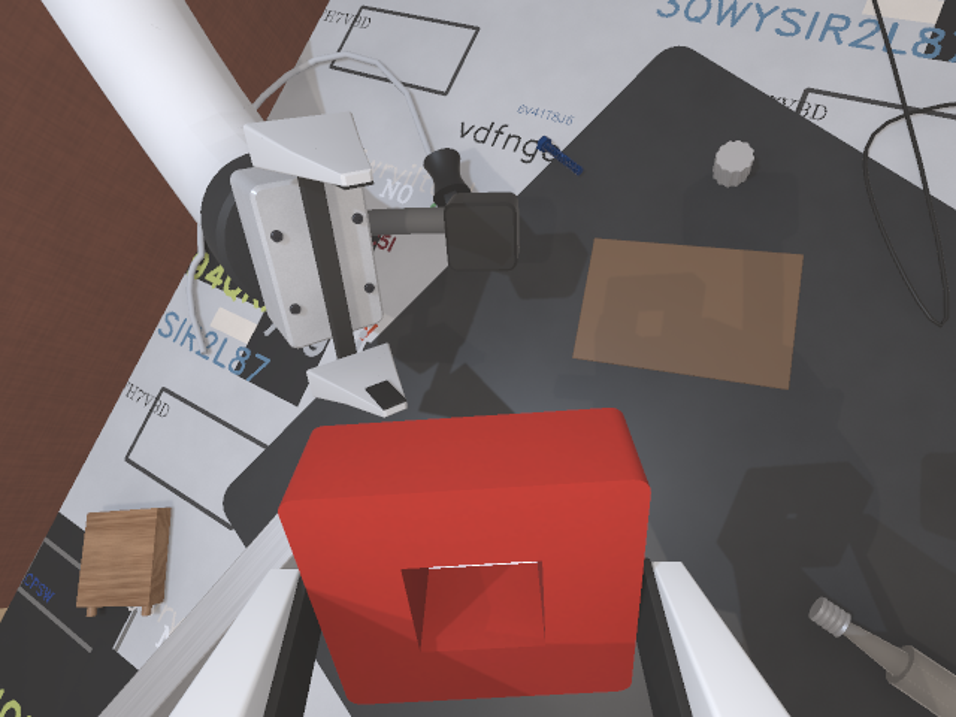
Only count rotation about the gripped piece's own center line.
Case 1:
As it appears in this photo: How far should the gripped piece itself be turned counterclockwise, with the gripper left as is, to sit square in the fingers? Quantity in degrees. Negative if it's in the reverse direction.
-5
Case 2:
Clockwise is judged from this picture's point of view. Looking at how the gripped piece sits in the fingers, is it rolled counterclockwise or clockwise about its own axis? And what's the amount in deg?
Counterclockwise, 5°
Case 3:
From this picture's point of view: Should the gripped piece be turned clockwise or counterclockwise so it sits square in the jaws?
Clockwise
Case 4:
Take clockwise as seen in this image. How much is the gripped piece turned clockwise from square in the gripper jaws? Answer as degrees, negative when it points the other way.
-5
